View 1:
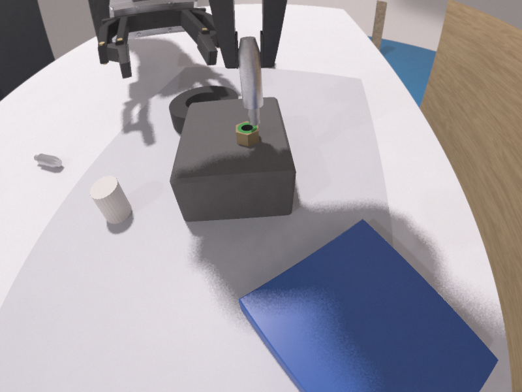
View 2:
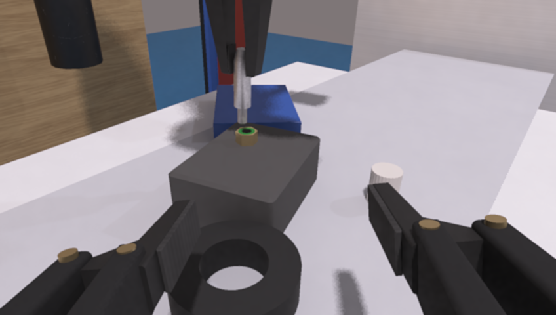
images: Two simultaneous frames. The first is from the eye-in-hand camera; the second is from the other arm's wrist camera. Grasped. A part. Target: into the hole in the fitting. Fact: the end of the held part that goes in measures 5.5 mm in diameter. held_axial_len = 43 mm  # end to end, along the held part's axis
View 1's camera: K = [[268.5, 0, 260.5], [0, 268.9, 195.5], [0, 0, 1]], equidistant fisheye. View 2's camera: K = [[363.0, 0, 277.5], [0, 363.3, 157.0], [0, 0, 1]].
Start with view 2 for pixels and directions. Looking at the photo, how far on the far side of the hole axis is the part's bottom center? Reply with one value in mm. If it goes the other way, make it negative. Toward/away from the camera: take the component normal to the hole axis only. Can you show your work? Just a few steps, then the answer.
View 2: bottom at [242, 123], hole at [246, 131]
View 1: bottom at [254, 123], hole at [247, 127]
Let g be the gap along the axis, d the offset away from view 2's camera, and s the offset to the right in view 2
s ≈ -2.4 mm
In view 2 it looks 4.8 mm out along the axis: 0.91 g + 0.42 d = 4.8
In view 1 it looks 1.7 mm out along the axis: 0.84 g - 0.49 d - 0.26 s = 1.7
Solving: g = 3.5 mm, d = 3.8 mm
So: 3.8
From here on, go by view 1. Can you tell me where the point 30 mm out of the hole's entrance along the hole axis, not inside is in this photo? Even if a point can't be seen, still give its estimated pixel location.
[243, 73]
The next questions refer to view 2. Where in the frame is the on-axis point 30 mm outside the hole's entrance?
[245, 81]
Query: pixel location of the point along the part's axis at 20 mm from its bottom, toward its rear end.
[242, 90]
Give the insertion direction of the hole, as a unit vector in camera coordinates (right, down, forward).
[-0.03, 0.88, 0.48]
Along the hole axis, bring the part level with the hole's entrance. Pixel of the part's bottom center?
[242, 128]
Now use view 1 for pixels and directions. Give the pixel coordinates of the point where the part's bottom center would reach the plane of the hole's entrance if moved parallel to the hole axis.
[254, 129]
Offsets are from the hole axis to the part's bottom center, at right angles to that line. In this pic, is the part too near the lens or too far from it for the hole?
Too near
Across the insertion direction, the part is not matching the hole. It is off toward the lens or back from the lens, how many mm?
Toward the lens, 2.1 mm.
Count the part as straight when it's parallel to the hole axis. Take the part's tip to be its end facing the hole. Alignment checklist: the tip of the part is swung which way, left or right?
right
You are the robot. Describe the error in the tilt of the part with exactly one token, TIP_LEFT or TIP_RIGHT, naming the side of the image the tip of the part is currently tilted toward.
TIP_RIGHT
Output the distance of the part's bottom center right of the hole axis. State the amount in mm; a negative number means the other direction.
3.9
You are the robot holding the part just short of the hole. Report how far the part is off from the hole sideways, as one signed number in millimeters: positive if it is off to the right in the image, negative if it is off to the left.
+3.9 mm
